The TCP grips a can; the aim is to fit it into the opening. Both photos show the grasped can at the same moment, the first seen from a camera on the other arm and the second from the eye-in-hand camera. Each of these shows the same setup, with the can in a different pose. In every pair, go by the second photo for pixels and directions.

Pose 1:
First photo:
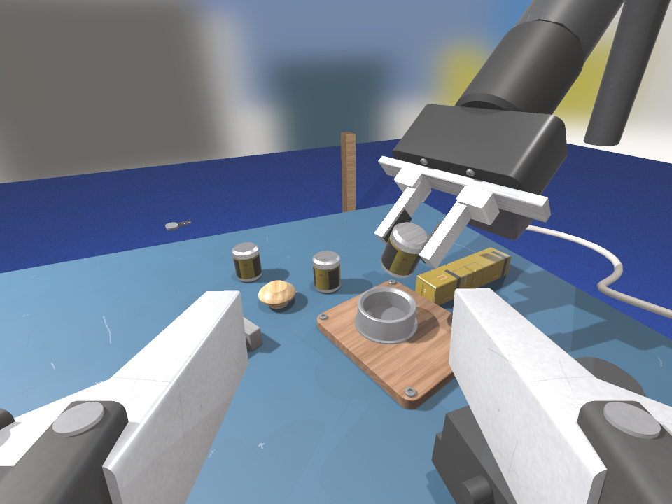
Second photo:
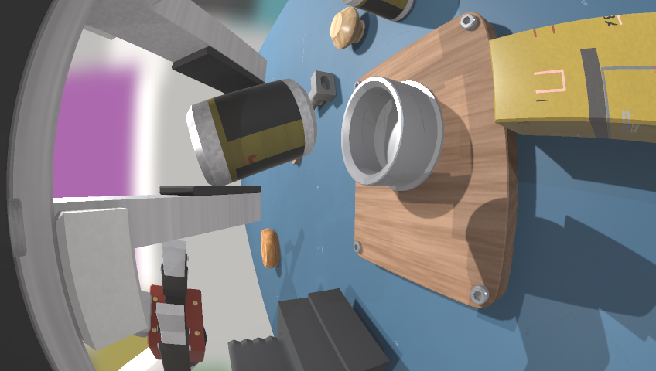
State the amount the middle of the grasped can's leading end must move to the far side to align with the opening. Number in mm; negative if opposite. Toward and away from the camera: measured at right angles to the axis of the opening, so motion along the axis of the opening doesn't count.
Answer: +7.0

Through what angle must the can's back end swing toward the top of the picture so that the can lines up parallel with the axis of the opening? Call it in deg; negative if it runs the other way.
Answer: +20

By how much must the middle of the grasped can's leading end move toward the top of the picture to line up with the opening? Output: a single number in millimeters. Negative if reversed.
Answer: -2.0

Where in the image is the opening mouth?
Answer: (365, 129)

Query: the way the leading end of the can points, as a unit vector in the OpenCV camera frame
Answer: [0.86, -0.35, 0.37]

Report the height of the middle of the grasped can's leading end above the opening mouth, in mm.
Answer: 26.8

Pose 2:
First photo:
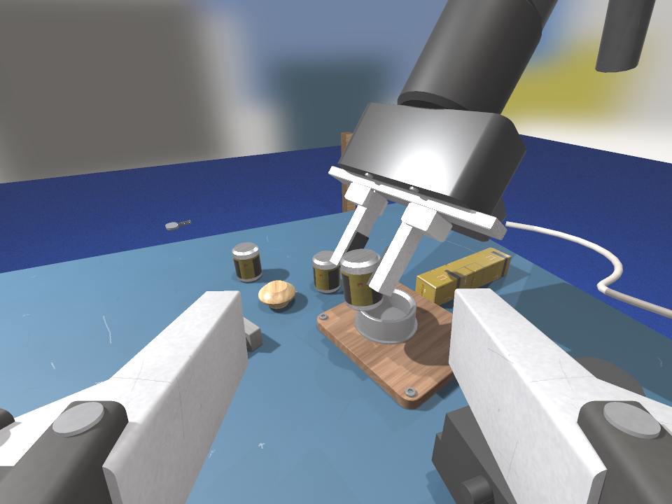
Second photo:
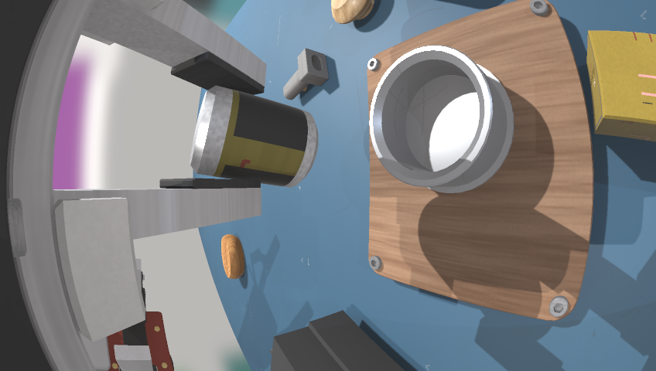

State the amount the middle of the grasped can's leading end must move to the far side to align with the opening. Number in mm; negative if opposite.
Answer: -25.3

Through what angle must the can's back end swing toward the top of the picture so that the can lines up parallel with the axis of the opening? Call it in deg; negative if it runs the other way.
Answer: -7

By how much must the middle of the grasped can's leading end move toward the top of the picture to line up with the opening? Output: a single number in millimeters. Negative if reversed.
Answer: +17.4

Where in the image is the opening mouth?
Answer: (420, 112)

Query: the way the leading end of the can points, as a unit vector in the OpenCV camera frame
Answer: [0.81, 0.13, 0.57]

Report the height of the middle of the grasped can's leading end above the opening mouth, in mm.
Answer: 20.0

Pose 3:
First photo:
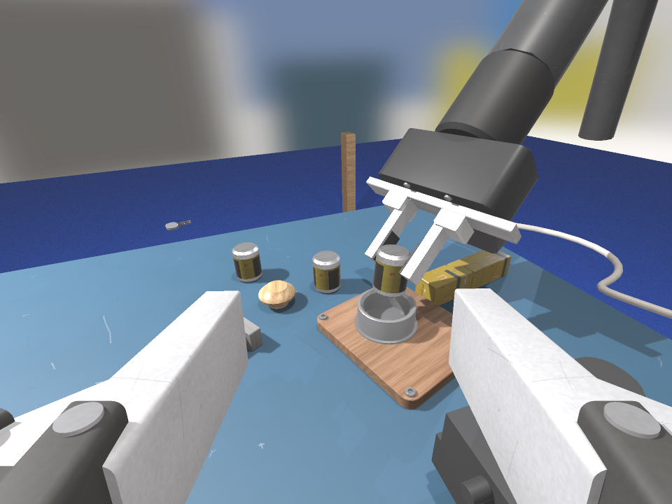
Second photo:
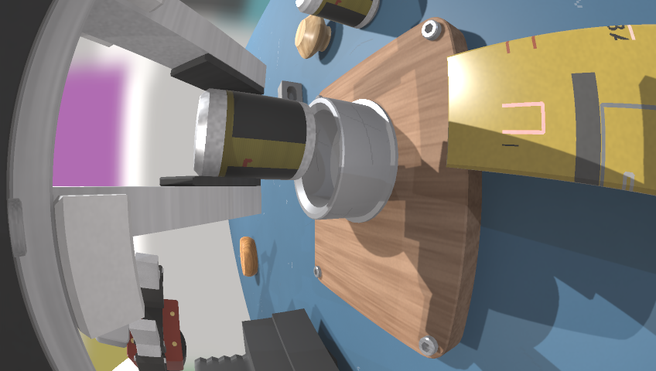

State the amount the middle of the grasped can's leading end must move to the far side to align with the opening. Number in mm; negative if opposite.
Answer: +5.1

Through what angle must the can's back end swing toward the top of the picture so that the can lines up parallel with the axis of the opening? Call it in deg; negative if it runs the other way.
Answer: -1

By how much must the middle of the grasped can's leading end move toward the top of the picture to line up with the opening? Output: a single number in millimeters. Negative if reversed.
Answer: -4.9

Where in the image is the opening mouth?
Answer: (312, 157)

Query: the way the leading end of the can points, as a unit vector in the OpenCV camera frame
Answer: [0.84, 0.01, 0.55]

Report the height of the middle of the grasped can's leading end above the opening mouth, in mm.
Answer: 5.9
